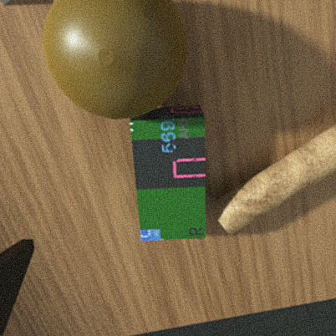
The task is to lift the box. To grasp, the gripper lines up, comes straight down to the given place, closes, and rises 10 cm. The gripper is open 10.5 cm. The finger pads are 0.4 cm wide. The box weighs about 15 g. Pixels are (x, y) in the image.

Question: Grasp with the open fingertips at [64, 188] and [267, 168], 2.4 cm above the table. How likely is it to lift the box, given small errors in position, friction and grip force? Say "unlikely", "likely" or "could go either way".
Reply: could go either way
